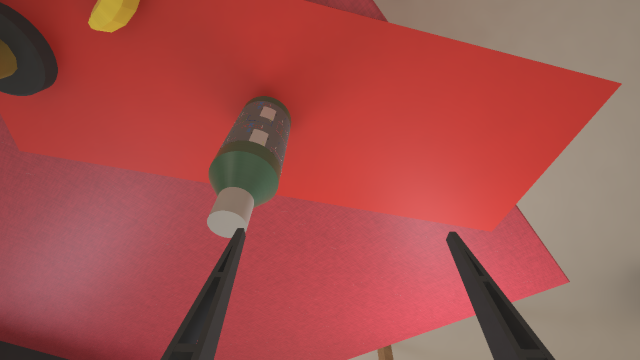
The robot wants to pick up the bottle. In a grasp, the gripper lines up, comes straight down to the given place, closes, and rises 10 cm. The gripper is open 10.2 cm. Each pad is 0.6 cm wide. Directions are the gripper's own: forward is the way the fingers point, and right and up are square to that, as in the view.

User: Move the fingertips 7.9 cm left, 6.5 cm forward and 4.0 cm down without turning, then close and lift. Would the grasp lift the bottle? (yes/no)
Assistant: yes

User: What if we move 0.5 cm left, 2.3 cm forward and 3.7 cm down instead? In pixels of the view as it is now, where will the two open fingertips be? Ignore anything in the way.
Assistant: [252, 244] and [410, 246]

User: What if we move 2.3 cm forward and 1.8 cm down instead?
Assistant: [257, 224] and [425, 226]

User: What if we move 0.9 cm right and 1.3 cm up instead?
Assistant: [260, 213] and [475, 217]

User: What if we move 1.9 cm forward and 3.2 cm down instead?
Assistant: [259, 244] and [421, 247]

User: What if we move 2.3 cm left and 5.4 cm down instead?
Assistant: [221, 291] and [384, 293]

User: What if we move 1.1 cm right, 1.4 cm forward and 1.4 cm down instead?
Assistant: [273, 231] and [450, 234]

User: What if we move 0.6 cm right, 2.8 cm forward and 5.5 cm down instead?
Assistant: [274, 254] and [419, 257]
